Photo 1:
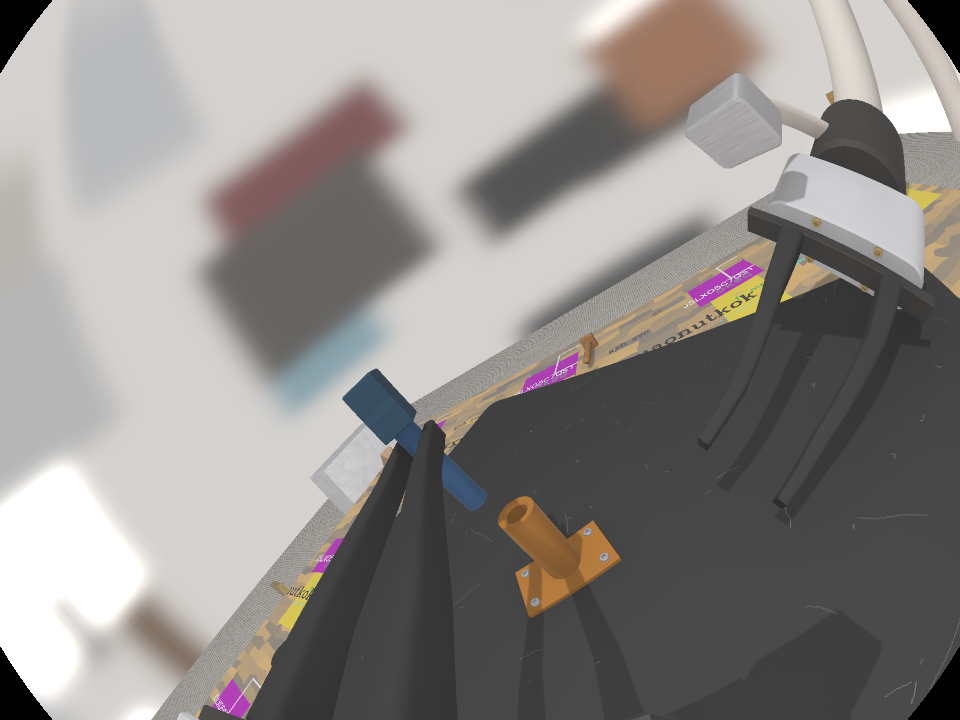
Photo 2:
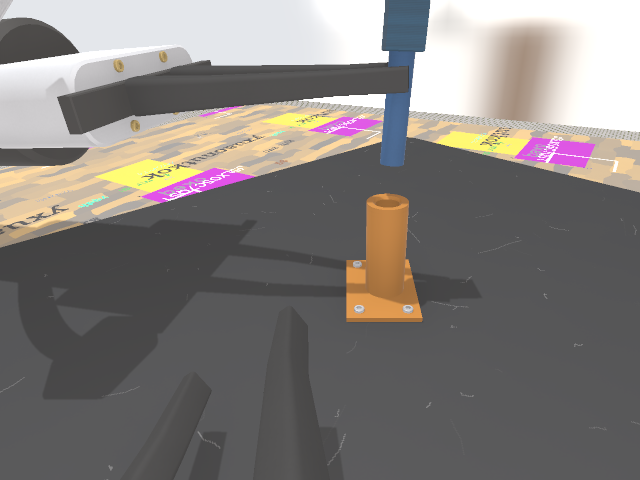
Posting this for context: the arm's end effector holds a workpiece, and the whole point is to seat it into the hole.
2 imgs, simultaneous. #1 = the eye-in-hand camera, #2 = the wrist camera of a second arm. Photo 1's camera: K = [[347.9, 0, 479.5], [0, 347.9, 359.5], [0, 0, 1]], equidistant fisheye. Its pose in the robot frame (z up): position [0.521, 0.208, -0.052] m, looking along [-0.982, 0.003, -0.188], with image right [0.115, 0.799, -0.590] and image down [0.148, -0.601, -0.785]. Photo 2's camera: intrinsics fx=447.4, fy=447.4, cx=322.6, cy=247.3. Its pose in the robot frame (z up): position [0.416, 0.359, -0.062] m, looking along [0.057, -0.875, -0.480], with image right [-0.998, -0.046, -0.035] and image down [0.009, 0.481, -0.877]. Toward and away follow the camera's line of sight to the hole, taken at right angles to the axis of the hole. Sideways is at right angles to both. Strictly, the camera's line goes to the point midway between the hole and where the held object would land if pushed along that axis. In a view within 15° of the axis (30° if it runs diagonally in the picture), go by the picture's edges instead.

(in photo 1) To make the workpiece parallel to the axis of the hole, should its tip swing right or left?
left
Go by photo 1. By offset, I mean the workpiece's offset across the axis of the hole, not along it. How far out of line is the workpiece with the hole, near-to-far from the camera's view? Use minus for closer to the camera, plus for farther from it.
+4.2 mm
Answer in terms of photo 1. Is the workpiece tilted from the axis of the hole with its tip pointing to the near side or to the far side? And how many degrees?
5° to the near side
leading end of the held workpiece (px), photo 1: [478, 501]
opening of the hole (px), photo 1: [515, 512]
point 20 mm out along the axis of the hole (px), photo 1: [487, 481]
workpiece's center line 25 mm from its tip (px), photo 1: [435, 461]
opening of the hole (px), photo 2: [387, 201]
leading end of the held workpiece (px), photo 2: [391, 163]
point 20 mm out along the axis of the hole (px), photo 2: [389, 155]
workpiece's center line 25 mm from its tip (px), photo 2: [397, 102]
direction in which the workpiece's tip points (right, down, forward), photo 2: [-0.03, 0.91, 0.40]
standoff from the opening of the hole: 13.5 mm
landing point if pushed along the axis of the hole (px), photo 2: [390, 193]
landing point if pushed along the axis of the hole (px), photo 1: [496, 521]
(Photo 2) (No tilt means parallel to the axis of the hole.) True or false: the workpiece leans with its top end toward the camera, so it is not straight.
False
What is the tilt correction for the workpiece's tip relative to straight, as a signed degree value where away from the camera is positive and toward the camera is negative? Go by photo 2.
+5°
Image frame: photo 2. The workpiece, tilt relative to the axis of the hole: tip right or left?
left
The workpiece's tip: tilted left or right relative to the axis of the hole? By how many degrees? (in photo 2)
3° left
